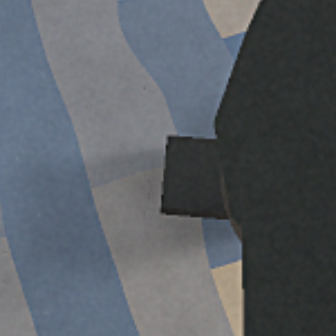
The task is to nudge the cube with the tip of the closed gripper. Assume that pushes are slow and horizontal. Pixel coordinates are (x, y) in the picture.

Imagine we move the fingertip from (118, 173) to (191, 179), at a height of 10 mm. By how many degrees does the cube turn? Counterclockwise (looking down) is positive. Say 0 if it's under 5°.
0
